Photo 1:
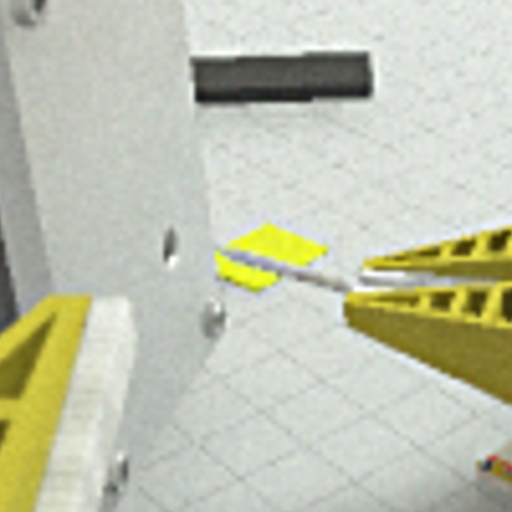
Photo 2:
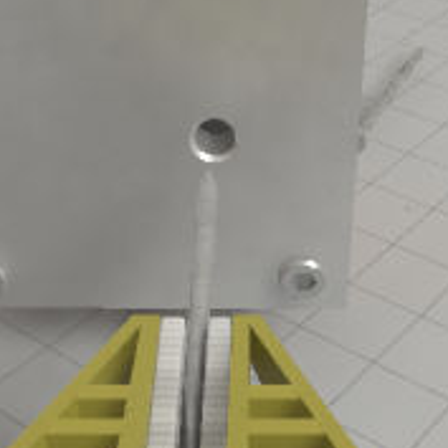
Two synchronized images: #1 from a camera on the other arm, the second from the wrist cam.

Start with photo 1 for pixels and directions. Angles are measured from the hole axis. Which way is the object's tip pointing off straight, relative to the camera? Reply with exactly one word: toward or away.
toward
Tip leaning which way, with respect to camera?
Toward the camera.
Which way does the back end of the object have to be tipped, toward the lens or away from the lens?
Toward the lens
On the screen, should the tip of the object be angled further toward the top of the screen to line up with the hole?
No
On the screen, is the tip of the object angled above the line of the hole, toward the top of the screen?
Yes
